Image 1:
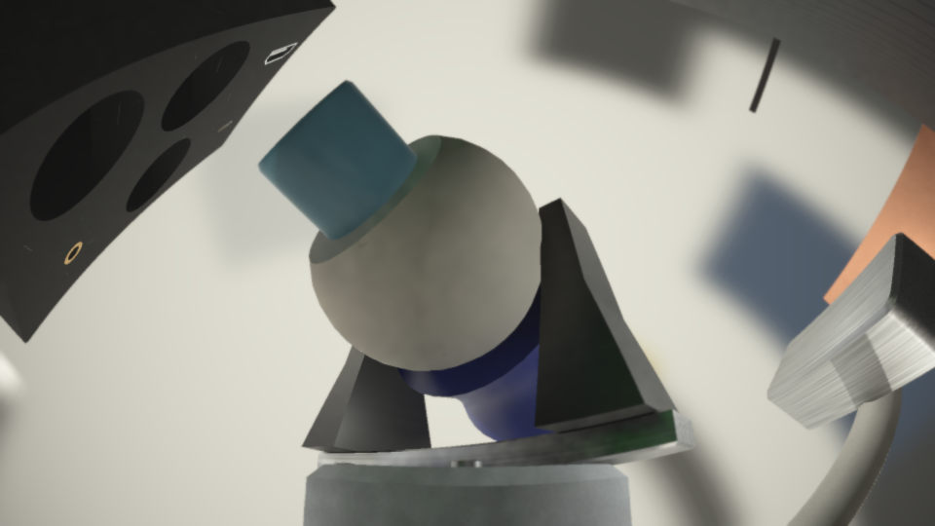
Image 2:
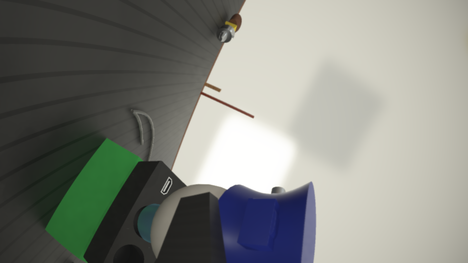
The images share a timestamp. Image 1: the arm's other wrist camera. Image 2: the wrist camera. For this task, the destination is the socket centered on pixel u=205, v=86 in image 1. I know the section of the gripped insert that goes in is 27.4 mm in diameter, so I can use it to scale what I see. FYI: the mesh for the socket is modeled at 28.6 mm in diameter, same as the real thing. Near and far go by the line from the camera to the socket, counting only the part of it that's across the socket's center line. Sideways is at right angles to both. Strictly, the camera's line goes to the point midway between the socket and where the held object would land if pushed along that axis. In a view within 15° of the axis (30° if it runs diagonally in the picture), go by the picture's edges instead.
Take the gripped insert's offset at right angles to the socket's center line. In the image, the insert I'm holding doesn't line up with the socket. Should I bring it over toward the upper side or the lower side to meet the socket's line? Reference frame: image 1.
lower
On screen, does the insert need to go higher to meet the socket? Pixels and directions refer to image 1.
No
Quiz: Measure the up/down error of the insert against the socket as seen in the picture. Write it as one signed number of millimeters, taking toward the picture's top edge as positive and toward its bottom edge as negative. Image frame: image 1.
+10 mm
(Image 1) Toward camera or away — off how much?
10 mm toward the camera.
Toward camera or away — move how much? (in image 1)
10 mm away from the camera.
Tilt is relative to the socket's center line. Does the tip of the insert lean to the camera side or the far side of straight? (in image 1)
It leans to the camera side, by 3.3°.
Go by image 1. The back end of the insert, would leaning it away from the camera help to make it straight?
No
